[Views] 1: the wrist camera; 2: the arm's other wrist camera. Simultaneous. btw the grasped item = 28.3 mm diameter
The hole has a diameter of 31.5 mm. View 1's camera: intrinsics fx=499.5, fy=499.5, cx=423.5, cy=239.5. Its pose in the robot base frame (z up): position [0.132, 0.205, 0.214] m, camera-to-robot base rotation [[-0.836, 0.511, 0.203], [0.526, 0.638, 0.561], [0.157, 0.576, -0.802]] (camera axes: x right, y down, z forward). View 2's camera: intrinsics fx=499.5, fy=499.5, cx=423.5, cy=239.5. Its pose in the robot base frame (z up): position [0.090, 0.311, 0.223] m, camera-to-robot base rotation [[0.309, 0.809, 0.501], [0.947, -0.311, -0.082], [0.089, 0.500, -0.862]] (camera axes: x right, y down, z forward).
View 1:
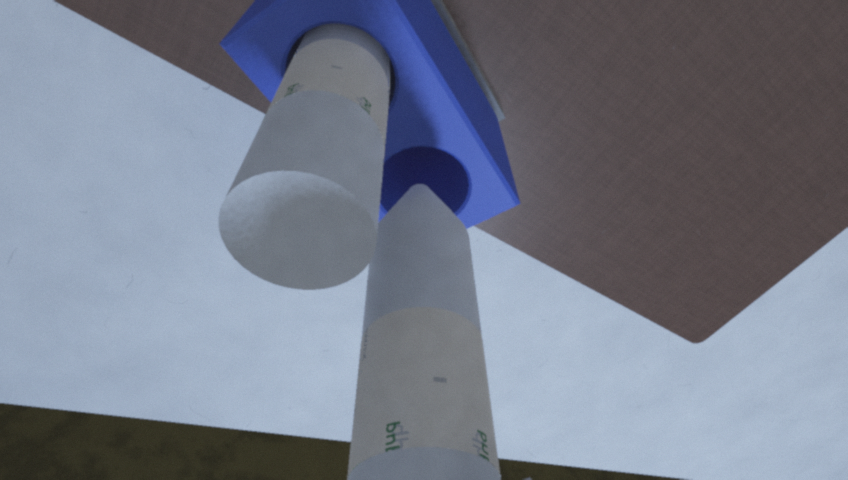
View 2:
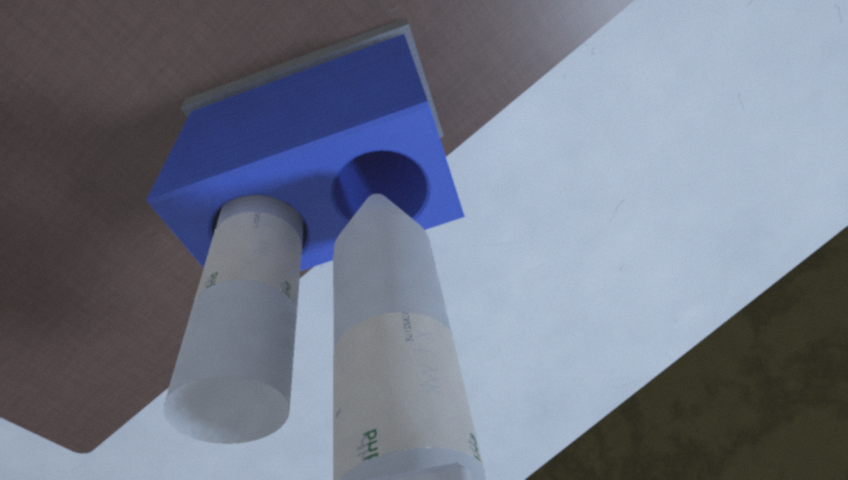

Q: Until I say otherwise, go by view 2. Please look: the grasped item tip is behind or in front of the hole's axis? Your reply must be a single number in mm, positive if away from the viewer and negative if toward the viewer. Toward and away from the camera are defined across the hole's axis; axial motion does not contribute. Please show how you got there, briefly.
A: View 2: tip at (376, 202), hole at (381, 193)
View 1: tip at (419, 192), hole at (422, 189)
Let g be the gap along the axis, d the offset away from view 2's camera, and s the offset to the right in view 2
s ≈ -1.9 mm
In view 2 it looks 2.7 mm out along the axis: 0.56 g + 0.83 d + 0.01 s = 2.7
In view 1 it looks -0.8 mm across the axis (right is positive): -0.96 d + 0.28 s = -0.8
Solving: g = 4.4 mm, d = 0.3 mm
Answer: 0.3
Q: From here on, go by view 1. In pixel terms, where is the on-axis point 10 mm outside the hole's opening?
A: (422, 207)
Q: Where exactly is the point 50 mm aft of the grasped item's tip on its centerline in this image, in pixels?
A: (421, 308)
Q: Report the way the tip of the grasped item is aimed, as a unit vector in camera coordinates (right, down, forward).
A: [-0.02, -0.65, 0.76]
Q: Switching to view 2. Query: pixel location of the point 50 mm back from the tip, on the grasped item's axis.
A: (390, 315)
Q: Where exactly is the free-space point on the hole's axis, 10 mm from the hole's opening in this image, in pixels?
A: (383, 211)
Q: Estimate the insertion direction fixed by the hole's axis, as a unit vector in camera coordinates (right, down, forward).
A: [-0.14, -0.63, 0.77]
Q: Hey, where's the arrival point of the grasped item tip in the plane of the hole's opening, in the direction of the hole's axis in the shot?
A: (375, 195)
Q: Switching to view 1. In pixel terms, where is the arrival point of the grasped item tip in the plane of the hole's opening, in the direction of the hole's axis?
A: (419, 185)
